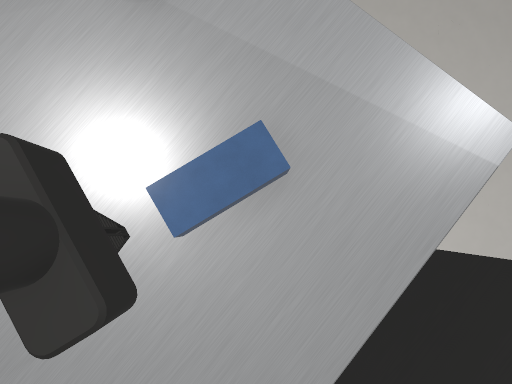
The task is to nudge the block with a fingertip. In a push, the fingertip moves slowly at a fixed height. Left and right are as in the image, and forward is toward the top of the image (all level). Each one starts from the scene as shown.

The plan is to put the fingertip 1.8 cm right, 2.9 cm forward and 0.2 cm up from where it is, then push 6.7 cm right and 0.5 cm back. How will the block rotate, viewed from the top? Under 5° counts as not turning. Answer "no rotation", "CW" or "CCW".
CCW

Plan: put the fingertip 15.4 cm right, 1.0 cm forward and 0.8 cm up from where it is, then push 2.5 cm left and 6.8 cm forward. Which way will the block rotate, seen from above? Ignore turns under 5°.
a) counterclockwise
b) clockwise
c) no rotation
a

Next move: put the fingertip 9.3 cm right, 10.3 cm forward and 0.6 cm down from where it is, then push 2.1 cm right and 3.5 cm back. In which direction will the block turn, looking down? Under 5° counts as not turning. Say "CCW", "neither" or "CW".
CW

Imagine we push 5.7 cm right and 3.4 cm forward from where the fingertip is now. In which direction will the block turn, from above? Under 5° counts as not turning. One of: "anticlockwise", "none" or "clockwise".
none

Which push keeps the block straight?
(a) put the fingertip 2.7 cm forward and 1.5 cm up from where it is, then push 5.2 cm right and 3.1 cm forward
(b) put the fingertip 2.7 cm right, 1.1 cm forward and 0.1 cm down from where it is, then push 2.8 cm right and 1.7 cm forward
(b)

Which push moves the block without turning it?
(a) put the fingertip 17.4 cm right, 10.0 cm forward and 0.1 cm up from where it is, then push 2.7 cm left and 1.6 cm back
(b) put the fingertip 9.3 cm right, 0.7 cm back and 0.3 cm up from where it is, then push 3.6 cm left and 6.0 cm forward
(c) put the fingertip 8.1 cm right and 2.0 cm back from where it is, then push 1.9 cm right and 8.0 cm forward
(a)

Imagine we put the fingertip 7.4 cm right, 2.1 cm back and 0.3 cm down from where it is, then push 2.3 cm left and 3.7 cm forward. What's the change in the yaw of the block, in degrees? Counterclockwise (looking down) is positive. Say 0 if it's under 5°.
-21

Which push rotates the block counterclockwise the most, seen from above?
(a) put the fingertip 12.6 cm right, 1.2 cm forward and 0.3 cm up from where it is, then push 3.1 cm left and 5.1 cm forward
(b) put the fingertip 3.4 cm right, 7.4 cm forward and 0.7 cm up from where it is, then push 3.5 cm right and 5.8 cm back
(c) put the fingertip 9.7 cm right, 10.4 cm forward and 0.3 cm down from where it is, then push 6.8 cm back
(b)

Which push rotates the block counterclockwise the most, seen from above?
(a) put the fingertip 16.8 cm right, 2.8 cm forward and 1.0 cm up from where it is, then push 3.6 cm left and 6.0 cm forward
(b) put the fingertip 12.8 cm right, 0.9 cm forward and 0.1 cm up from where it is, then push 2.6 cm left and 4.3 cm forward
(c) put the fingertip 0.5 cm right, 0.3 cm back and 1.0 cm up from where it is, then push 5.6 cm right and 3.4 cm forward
(a)
